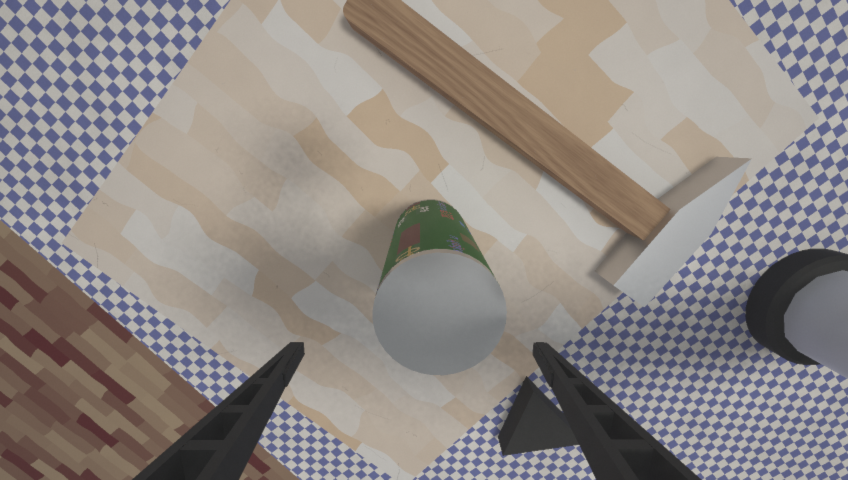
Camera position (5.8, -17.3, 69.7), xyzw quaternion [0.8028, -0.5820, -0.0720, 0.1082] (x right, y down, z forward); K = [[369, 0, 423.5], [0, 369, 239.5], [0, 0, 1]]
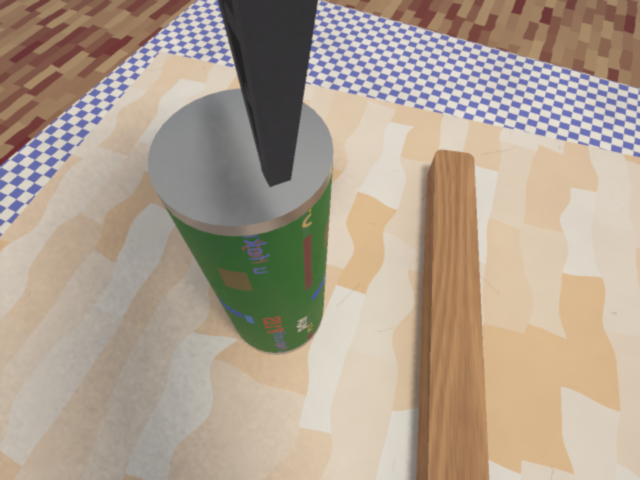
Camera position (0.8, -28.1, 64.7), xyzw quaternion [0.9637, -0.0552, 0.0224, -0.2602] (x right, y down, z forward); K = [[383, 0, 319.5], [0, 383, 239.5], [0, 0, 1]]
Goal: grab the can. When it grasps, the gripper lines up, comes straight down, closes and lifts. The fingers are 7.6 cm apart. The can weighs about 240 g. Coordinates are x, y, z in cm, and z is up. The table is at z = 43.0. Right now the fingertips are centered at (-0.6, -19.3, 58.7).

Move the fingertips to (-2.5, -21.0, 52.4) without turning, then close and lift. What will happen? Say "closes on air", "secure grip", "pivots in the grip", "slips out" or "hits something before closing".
slips out

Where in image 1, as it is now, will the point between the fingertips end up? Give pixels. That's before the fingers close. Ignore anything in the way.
(439, 322)

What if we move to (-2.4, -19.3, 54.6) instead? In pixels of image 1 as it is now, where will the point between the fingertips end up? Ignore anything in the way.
(406, 333)

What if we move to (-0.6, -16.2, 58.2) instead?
(330, 315)

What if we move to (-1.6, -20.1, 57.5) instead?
(431, 359)

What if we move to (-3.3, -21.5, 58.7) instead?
(454, 429)

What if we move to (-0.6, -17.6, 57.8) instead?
(374, 320)

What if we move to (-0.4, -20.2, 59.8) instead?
(449, 370)

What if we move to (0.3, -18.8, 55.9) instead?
(414, 289)
